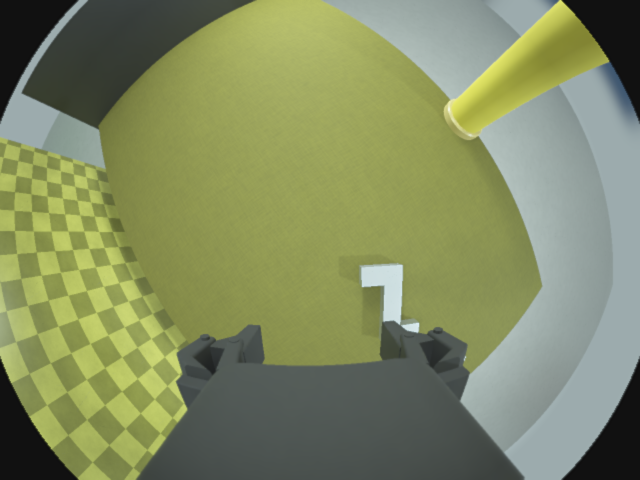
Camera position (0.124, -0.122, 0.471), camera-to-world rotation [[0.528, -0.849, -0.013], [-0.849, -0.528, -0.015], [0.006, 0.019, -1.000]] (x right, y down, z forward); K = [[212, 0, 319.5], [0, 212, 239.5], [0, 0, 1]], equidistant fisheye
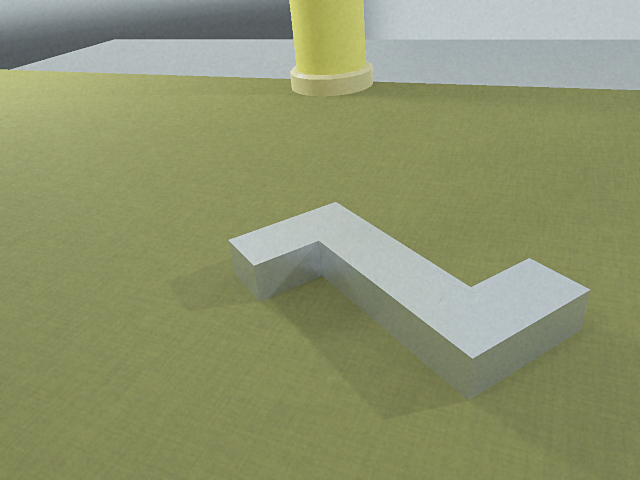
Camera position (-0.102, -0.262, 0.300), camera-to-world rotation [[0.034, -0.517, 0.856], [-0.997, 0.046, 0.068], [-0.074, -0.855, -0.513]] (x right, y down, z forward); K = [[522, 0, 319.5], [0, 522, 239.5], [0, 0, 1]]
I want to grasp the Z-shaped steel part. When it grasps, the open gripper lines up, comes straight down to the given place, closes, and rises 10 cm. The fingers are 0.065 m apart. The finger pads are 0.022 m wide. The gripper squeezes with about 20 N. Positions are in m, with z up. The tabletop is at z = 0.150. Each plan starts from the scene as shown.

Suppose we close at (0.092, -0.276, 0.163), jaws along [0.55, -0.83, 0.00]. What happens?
It's held firmly, and lifts cleanly.

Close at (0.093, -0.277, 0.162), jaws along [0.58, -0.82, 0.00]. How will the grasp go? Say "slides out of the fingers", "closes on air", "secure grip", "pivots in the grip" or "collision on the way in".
secure grip

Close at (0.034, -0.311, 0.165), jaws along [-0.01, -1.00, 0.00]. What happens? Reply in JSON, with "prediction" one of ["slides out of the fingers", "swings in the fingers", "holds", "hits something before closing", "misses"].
{"prediction": "slides out of the fingers"}

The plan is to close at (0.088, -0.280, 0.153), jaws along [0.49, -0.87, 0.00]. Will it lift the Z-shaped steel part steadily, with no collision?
Yes

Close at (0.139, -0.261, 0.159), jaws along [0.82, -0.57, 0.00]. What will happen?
A finger hits the Z-shaped steel part on the way in.

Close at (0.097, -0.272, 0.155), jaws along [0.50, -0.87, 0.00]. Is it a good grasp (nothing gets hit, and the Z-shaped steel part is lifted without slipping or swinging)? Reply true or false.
true

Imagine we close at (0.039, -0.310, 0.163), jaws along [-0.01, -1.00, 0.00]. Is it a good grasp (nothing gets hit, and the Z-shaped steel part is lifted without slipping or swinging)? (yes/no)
no

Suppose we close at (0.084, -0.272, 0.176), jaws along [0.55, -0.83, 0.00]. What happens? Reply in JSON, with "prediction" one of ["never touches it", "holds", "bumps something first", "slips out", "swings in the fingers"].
{"prediction": "never touches it"}

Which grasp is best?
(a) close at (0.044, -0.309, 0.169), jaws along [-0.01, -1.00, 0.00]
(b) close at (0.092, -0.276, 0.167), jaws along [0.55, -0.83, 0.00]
(b)
